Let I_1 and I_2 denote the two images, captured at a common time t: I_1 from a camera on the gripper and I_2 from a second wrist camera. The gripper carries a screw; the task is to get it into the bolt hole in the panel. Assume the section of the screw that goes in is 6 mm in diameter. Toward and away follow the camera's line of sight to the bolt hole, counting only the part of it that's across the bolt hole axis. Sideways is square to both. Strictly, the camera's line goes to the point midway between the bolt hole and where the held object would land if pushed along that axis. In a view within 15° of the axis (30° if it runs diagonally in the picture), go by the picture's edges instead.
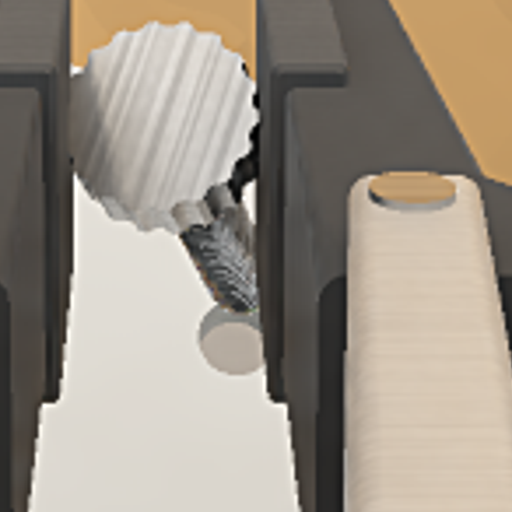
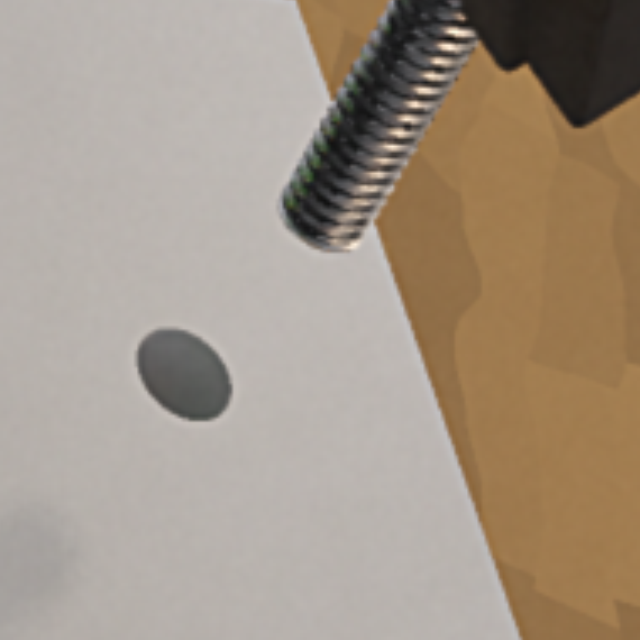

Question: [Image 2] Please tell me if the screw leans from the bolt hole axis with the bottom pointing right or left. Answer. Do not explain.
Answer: Right

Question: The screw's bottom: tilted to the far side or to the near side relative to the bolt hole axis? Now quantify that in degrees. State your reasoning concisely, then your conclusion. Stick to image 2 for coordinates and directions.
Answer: If it were straight, the screw would be seen about 51° from end-on
It's seen about 55° from end-on
Its tail end leans 55 - 51 = 4° to the far side, so its bottom points to the near side
Answer: Near side, 4°
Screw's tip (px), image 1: [242, 282]
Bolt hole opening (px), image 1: [236, 337]
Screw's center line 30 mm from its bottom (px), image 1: [180, 159]
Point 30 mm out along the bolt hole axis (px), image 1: [247, 229]
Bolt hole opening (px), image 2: [184, 374]
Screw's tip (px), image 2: [318, 222]
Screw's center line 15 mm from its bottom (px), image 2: [423, 39]
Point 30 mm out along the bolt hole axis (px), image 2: [433, 96]
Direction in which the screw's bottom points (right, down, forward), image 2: [-0.43, 0.78, 0.44]
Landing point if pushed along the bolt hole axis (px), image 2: [180, 375]
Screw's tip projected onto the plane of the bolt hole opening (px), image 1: [236, 340]

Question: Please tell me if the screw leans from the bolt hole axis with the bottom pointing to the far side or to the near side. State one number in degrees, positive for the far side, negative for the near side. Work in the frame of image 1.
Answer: 1
